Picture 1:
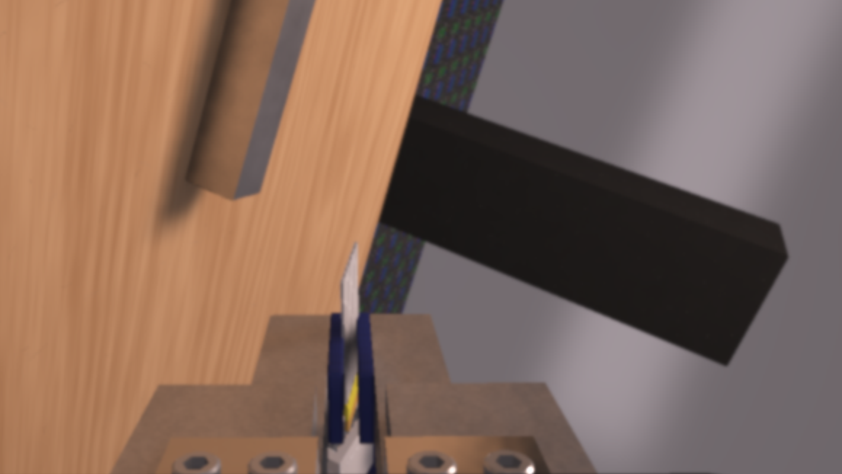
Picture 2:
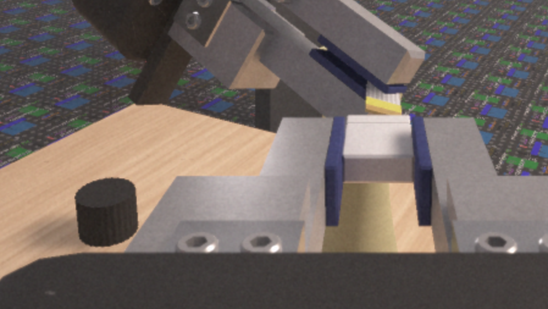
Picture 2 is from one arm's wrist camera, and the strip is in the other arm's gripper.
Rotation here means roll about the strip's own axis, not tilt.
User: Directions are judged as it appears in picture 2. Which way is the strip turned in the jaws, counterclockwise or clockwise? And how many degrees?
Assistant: 15.0° counterclockwise
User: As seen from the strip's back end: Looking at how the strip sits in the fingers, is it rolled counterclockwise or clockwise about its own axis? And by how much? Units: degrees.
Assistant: 15.0° clockwise
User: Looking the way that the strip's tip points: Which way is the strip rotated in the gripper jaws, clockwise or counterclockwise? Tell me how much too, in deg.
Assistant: 15.0° clockwise
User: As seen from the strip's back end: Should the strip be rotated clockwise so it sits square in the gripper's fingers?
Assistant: No
